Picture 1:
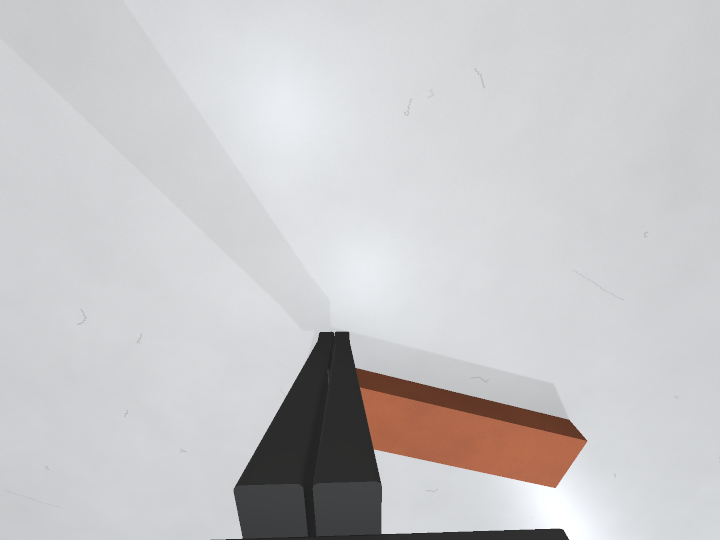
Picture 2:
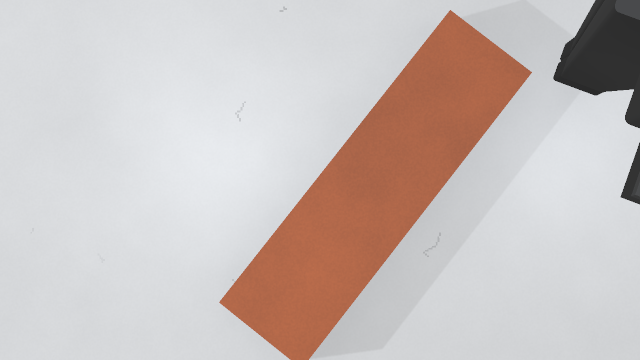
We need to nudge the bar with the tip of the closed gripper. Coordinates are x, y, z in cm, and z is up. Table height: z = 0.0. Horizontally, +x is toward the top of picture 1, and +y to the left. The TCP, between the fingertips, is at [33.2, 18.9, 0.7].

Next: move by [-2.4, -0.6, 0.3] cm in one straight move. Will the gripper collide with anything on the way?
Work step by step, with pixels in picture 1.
Path of the gripper's tip: [334, 346] to [347, 392]
Height above the table: 0.7 cm to 1.0 cm
After 1.0 cm, a finger hits the bar at [355, 387].
Answer: Yes

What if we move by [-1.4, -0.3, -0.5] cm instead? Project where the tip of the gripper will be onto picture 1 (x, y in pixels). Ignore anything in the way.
[342, 364]

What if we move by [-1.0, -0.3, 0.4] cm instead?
[341, 370]
